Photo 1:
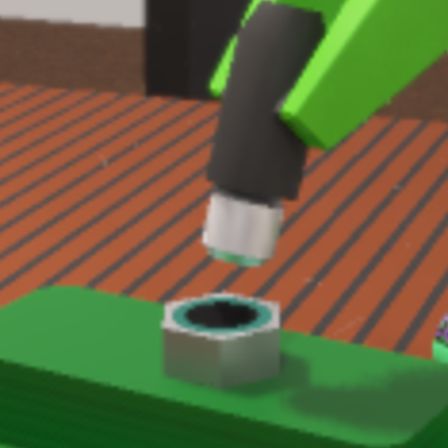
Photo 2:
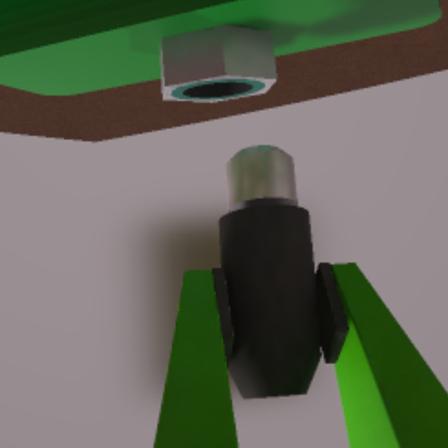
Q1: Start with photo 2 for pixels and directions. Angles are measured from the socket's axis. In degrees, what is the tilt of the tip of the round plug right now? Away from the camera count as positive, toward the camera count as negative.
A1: +16.0°

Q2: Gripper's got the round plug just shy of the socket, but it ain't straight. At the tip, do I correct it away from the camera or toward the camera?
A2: Toward

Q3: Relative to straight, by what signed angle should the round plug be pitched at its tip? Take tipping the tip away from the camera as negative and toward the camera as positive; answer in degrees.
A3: +16.0°

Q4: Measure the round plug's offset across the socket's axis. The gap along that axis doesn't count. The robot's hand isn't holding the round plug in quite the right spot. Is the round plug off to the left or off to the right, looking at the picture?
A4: It's off to the right.

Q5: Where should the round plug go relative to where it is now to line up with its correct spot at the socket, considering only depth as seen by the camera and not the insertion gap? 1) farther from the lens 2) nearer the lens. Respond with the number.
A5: 2

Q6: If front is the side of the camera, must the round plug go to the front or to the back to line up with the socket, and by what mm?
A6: To the front, 3 mm.
